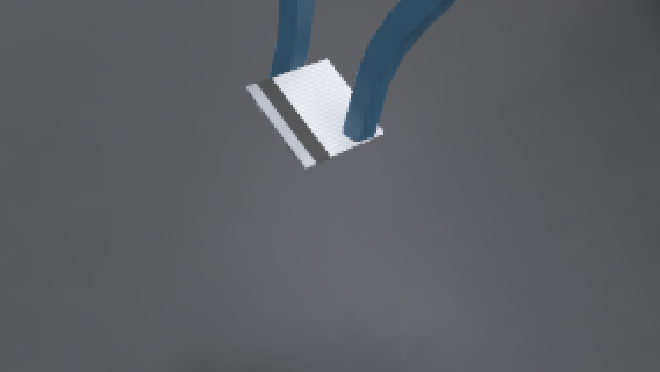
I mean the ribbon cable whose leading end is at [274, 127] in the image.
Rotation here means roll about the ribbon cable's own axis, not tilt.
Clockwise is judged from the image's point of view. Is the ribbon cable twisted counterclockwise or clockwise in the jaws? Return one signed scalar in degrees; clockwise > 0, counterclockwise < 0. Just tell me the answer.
25
